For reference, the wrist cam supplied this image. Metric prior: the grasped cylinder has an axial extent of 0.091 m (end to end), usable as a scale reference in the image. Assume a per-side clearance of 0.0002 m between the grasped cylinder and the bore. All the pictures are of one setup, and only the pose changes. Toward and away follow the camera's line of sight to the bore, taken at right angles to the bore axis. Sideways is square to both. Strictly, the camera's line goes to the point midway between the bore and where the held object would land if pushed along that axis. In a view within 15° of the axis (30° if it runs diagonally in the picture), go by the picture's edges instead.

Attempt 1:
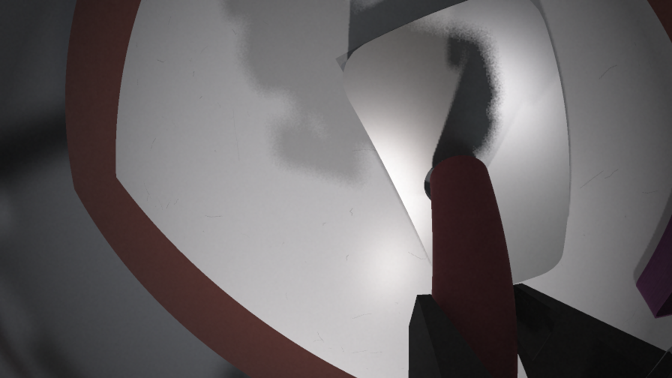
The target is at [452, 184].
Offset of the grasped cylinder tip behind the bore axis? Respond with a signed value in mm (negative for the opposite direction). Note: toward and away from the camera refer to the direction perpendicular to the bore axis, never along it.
-6.1

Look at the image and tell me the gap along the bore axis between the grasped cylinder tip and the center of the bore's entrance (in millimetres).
7.1 mm

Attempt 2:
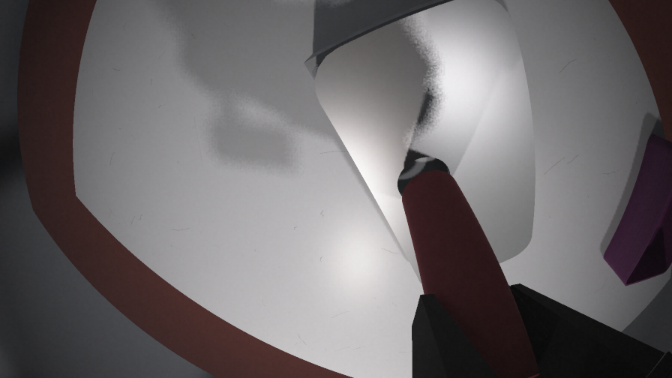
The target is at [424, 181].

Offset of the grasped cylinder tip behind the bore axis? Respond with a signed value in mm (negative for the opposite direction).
0.0

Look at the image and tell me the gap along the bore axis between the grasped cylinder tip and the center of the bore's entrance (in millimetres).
12.1 mm

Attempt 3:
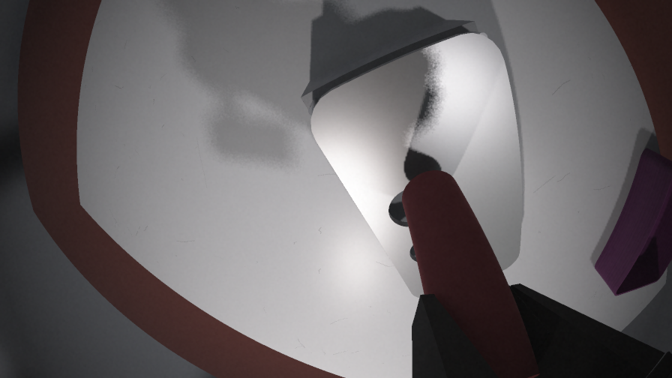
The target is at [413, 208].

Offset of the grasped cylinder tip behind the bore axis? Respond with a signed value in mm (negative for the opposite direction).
-15.3

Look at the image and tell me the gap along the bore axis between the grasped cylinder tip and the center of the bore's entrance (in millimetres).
12.1 mm

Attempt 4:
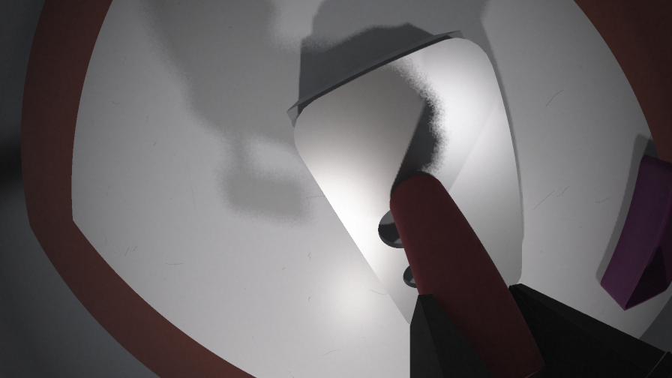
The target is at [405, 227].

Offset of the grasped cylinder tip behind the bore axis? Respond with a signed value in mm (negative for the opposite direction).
-14.5

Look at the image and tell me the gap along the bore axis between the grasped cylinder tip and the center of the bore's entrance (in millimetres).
2.1 mm

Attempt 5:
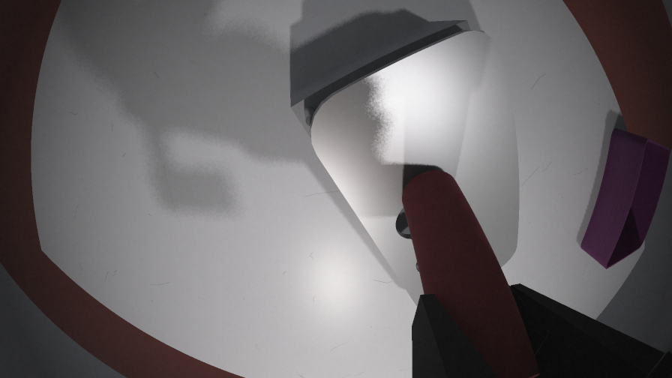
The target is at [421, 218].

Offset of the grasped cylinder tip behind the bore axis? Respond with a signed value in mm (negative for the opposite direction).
-12.4

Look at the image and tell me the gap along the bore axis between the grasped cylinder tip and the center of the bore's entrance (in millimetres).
3.1 mm

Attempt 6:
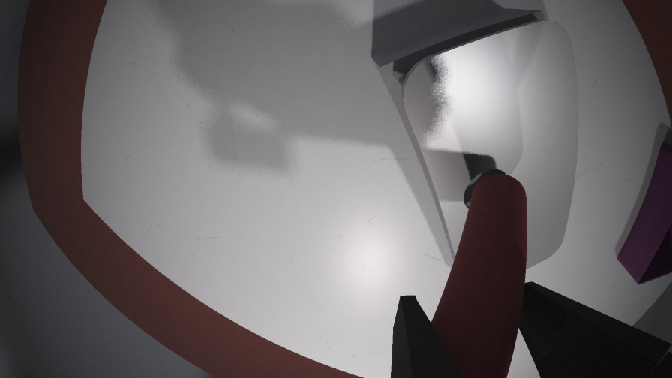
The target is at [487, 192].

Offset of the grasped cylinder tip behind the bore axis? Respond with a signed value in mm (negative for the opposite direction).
-5.0

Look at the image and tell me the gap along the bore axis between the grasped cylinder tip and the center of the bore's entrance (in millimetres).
13.5 mm

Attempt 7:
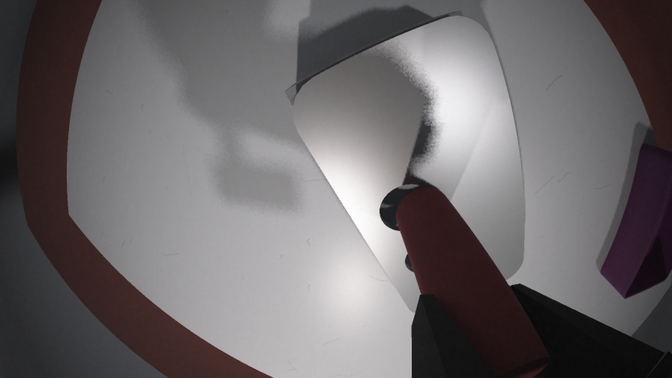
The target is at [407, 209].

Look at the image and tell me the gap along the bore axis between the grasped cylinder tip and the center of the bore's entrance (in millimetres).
4.1 mm

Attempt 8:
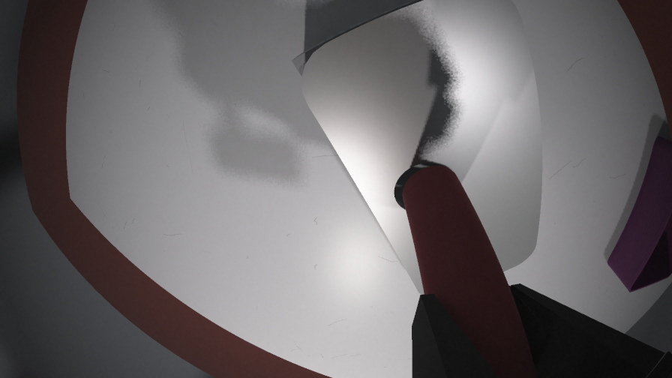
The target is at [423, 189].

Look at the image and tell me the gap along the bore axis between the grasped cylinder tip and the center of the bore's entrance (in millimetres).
1.3 mm
